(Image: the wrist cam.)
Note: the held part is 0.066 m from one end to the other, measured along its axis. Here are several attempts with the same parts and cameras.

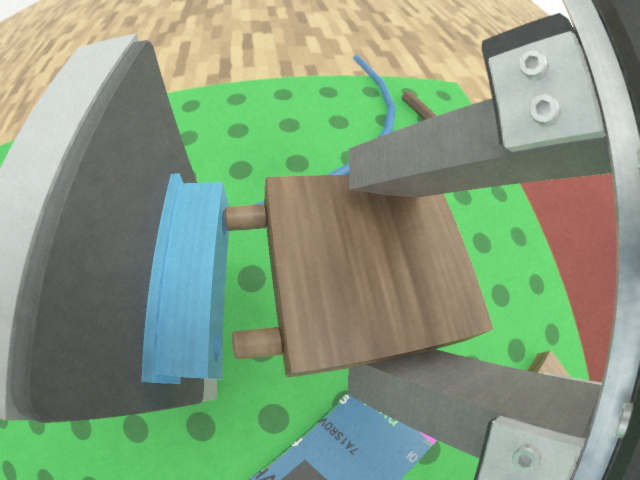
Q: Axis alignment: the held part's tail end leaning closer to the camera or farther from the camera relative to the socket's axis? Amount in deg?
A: farther, 6°
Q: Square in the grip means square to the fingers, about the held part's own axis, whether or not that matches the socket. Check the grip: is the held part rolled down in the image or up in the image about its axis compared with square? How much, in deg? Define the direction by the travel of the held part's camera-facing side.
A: up, 27°
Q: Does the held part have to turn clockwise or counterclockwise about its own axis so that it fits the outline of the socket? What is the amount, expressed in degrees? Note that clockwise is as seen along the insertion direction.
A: counterclockwise, 3°
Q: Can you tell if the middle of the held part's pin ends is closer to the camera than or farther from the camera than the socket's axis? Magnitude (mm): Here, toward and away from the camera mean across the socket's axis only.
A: closer, 3.8 mm

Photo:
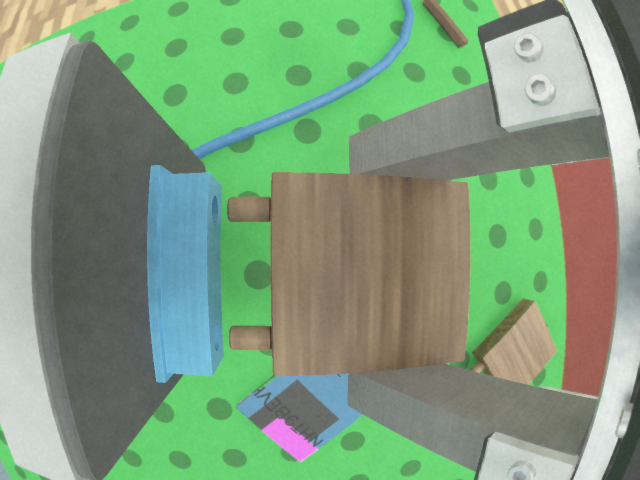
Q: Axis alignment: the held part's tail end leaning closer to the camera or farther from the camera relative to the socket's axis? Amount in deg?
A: 0°
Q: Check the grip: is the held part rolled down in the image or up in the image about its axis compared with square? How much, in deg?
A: 0°
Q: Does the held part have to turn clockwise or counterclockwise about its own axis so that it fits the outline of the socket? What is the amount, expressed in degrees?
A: 0°
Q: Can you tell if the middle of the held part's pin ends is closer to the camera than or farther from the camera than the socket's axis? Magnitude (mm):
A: 0.0 mm

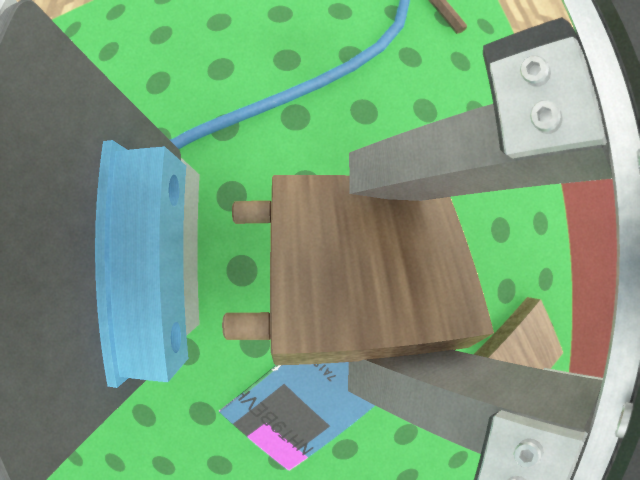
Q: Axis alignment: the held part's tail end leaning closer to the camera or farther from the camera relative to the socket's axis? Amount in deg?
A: 0°
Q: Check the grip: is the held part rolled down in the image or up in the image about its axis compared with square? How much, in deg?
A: up, 31°
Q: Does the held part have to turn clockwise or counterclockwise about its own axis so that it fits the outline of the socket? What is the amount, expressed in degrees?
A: counterclockwise, 31°
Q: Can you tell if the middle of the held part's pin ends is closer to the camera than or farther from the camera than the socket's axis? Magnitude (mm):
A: farther, 12.6 mm

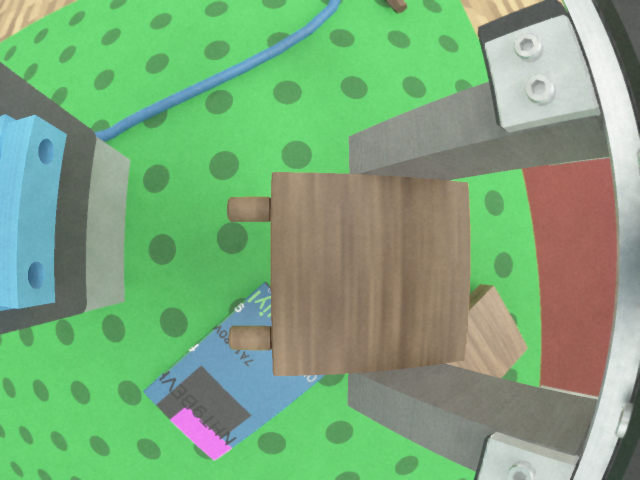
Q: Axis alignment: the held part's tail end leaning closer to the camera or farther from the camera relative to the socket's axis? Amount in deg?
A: 0°
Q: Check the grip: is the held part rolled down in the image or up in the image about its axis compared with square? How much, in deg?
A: 0°
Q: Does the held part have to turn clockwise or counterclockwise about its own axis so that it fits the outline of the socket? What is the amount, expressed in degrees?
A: clockwise, 2°
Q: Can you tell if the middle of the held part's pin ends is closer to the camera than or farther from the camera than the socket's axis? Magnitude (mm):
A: farther, 13.0 mm

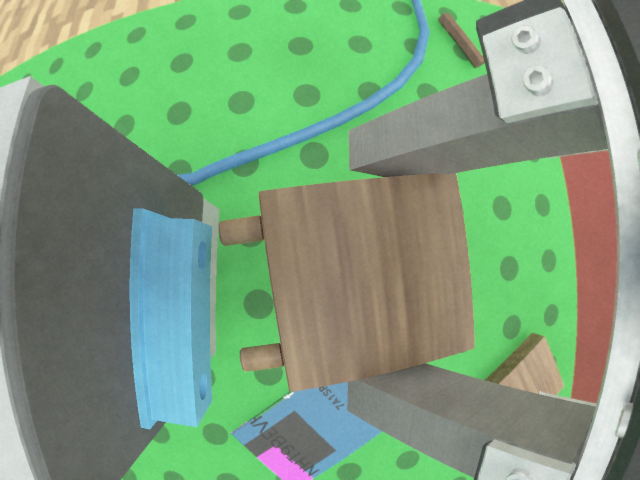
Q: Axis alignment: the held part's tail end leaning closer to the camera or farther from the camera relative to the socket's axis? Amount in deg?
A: farther, 1°
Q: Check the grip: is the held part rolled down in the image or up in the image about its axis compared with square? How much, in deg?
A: 0°
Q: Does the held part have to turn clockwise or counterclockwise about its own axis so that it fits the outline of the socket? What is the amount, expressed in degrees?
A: clockwise, 2°
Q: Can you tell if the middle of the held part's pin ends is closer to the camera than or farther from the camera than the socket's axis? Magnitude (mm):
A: farther, 3.8 mm

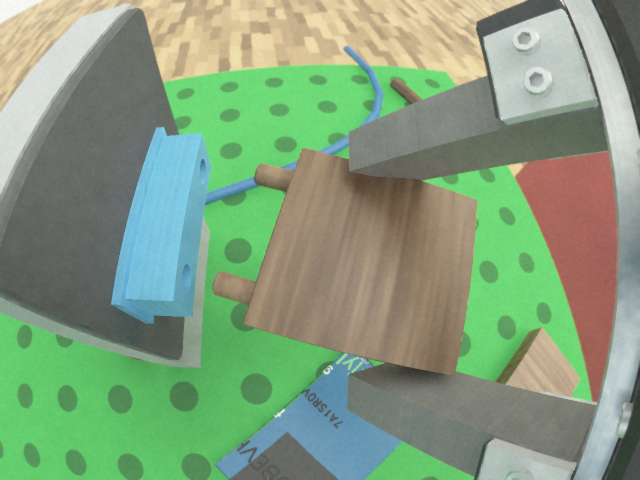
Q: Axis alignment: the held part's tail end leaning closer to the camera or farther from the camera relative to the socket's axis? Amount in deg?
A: closer, 9°
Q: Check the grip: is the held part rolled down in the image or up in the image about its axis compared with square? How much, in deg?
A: up, 18°
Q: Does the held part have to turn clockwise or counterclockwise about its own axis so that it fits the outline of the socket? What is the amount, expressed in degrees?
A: clockwise, 7°
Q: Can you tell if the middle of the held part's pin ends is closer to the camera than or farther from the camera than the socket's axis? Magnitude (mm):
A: farther, 2.5 mm

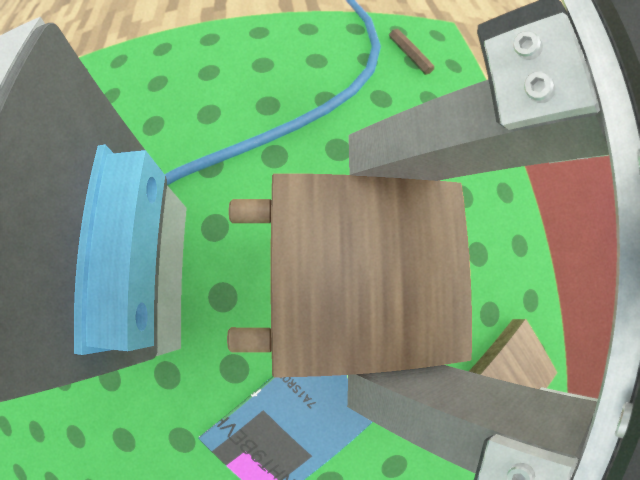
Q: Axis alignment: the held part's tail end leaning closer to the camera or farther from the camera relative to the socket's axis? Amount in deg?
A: 0°
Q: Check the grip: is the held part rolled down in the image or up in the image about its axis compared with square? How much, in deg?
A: up, 8°
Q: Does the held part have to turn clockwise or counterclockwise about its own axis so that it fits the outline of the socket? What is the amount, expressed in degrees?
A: clockwise, 3°
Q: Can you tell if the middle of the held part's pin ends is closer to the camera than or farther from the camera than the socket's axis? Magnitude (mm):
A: farther, 4.2 mm

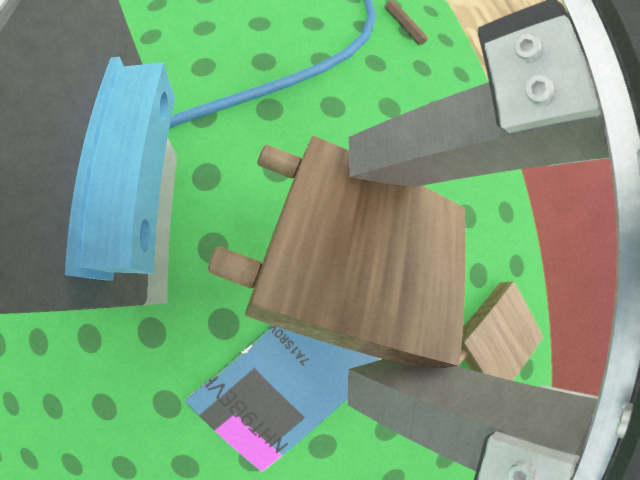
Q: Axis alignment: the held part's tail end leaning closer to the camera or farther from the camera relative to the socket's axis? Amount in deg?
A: closer, 5°
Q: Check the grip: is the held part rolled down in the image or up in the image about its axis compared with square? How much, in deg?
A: up, 25°
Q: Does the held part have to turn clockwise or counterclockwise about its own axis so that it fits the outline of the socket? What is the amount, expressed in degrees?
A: counterclockwise, 17°
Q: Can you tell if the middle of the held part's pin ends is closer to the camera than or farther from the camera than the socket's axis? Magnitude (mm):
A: farther, 5.4 mm
